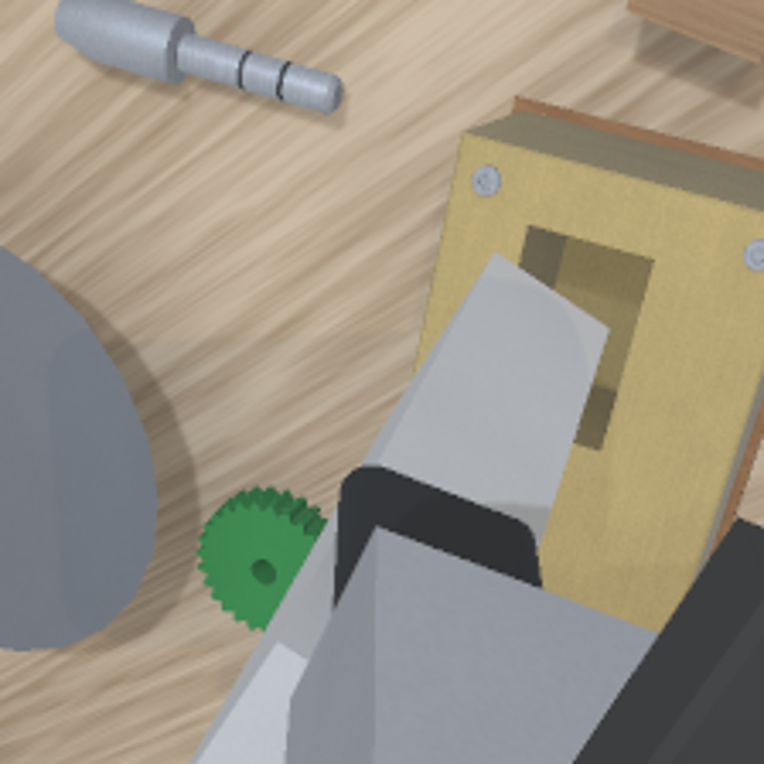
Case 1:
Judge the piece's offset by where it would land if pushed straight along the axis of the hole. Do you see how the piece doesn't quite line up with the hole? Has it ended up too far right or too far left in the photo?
It's ended up too far left.
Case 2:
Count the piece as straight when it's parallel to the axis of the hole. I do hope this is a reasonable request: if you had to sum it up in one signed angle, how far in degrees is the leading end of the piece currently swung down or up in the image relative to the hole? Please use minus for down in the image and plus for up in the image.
+8°
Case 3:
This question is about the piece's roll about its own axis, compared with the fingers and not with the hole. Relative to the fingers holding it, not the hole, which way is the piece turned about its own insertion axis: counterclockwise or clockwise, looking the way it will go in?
Clockwise
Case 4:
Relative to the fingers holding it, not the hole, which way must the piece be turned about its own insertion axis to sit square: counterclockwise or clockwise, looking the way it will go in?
Counterclockwise
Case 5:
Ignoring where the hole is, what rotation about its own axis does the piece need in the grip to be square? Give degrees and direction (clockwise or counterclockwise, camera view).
6° counterclockwise
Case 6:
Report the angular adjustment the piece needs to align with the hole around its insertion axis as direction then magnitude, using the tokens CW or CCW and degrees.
CCW 21
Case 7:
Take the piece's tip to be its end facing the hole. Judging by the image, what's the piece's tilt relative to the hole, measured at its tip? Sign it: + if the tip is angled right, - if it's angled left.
-6°
